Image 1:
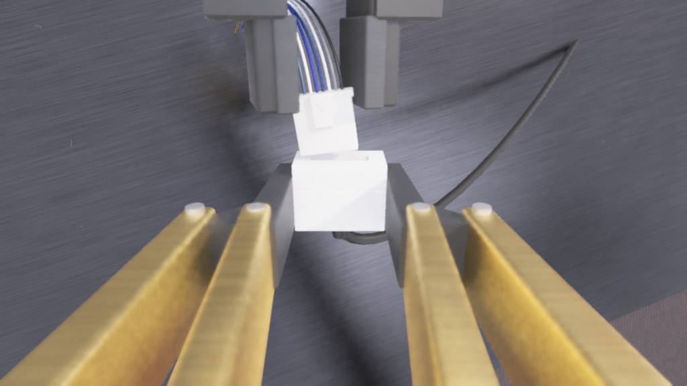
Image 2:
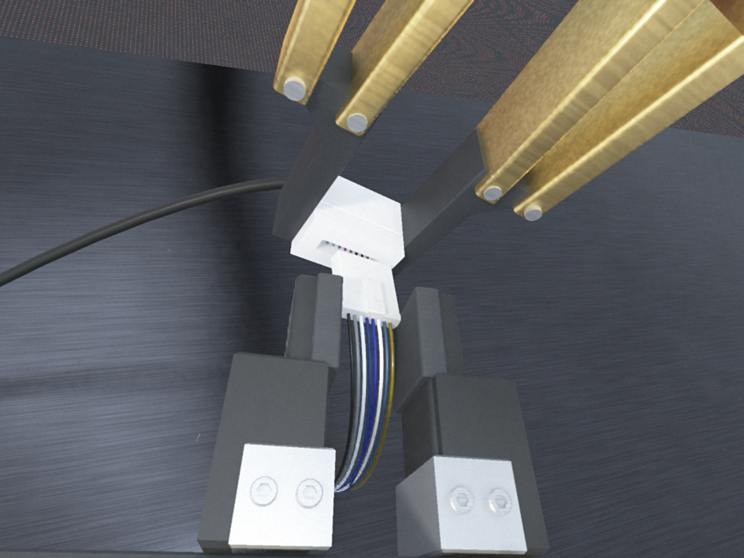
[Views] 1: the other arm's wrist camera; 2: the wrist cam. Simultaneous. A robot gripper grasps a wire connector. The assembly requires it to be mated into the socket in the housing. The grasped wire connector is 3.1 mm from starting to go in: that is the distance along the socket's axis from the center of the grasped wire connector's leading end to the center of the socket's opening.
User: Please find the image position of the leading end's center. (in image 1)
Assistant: [329, 151]
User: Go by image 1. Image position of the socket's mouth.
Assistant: [339, 158]
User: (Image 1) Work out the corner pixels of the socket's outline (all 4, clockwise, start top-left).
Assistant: [311, 155], [368, 155], [368, 160], [310, 160]
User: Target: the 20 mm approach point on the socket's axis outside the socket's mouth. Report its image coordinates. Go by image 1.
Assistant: [339, 98]
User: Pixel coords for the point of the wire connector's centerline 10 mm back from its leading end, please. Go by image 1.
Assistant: [324, 121]
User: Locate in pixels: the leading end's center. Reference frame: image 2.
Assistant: [361, 261]
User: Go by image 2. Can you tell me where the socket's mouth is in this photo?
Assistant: [347, 255]
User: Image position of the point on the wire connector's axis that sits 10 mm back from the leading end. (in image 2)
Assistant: [365, 290]
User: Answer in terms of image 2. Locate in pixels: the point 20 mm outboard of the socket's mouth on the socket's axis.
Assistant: [346, 309]
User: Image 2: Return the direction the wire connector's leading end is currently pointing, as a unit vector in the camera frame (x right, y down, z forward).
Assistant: [-0.13, -0.83, 0.55]
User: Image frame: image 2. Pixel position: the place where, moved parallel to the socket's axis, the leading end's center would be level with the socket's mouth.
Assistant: [361, 253]
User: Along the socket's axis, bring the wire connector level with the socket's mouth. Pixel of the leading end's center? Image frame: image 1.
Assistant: [329, 160]
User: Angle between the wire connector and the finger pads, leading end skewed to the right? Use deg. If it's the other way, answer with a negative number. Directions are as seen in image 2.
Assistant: -8
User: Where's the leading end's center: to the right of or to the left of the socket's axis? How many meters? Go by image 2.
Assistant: right, 0.0042 m
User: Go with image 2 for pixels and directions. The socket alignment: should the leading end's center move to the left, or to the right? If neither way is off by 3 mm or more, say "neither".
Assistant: left
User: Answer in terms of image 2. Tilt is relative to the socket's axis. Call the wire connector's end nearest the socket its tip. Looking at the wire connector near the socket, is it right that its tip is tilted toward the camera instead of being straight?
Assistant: Yes
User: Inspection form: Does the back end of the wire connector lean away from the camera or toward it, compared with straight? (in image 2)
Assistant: The back end leans 4° away from the camera.
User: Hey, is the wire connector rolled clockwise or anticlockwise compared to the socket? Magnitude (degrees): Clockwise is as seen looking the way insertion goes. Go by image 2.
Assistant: clockwise, 3 degrees
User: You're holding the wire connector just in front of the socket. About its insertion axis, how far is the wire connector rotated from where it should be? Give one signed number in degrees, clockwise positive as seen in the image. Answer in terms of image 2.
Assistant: +3°
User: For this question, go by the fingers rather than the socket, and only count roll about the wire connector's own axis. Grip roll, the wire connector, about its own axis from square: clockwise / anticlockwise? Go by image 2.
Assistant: clockwise
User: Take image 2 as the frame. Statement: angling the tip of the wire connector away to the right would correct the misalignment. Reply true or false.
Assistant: true
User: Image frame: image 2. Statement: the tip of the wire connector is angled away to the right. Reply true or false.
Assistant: false
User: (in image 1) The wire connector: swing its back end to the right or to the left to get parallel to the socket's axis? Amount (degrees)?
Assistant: right, 8 degrees
